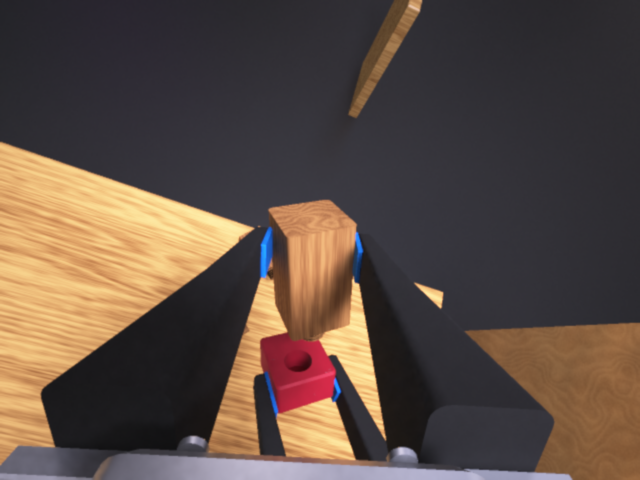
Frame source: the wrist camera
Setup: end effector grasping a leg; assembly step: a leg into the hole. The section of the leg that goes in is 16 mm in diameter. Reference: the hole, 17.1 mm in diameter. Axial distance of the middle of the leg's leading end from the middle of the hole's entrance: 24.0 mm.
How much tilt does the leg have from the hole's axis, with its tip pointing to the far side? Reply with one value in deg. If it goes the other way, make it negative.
+1

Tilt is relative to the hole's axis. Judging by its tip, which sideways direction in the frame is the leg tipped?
Right
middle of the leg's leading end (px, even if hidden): [311, 332]
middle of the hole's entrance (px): [298, 360]
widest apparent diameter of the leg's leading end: 25 px
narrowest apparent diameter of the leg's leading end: 18 px
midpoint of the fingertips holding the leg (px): [312, 244]
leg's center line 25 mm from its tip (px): [311, 297]
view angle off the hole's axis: 42°
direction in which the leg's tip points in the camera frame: [-0.01, 0.87, 0.49]
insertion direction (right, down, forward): [-0.07, 0.88, 0.48]
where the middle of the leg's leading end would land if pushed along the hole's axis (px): [309, 361]
